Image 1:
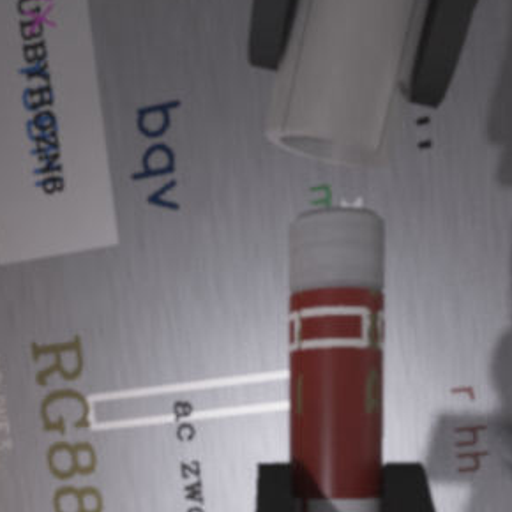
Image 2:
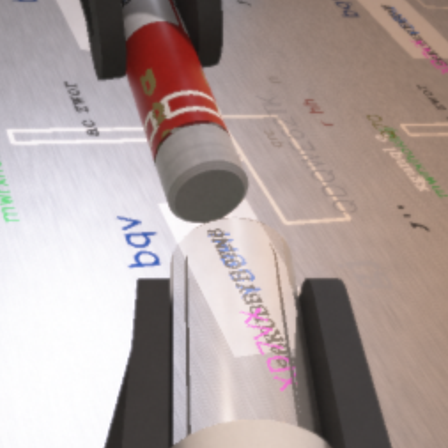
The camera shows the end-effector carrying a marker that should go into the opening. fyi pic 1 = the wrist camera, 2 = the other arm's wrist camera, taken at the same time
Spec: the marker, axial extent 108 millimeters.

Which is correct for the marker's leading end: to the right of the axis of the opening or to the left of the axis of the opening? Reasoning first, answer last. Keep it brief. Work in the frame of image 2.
Leading end at (209, 197), opening at (231, 266)
Gap along the axis ≈ 9.6 mm
Pushed straight in, it lands at (211, 232)
Its miss has a component of 17.2 px to the left
Scale that way ≈ 6.44 px/mm
Offset = 17.2 / 6.44 = 2.7 mm
Answer: Left

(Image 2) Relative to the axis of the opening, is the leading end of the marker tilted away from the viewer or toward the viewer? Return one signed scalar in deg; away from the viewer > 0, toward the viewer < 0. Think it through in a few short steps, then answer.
Leading end at (209, 197)
50 mm back along its center line: (145, 22)
If it were straight, that would be at (202, 59)
The difference has a component of 46.3 px toward the viewer
At about 4.84 px/mm, that's 46.3 / 4.84 = 9.6 mm
Its rear end leans asin(9.6 / 50) = 11° that way, so its leading end points away from the viewer
Answer: 11

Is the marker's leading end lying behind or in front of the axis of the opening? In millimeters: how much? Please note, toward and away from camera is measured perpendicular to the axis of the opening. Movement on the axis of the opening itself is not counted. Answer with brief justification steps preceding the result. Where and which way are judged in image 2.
Image 2: leading end at (209, 197), opening at (231, 266)
Image 1: leading end at (336, 218), opening at (328, 150)
Let g be the gap along the axis, d the offset away from image 2's camera, and s the offset to the right in image 2
s ≈ -2.7 mm
In image 2 it looks 11.3 mm out along the axis: 0.63 g - 0.78 d - 0.01 s = 11.3
In image 1 it looks 8.3 mm out along the axis: 0.98 g + 0.18 d - 0.02 s = 8.3
Solving: g = 9.6 mm, d = -6.7 mm
Answer: 6.7 mm in front

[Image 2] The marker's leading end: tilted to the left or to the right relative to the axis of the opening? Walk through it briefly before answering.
Leading end at (209, 197)
50 mm back along its center line: (145, 22)
If it were straight, that would be at (202, 59)
The difference has a component of 52.4 px to the left
At about 4.95 px/mm, that's 52.4 / 4.95 = 10.6 mm
Its rear end leans asin(10.6 / 50) = 12° that way, so its leading end points to the right
Answer: Right
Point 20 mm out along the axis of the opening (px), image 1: (296, 288)
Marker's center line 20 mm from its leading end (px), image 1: (336, 361)
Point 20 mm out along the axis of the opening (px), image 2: (225, 194)
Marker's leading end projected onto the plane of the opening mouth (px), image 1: (353, 147)

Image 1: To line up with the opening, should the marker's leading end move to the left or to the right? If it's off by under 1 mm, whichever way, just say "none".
Left

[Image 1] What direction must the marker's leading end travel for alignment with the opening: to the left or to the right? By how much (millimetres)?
3.4 mm left
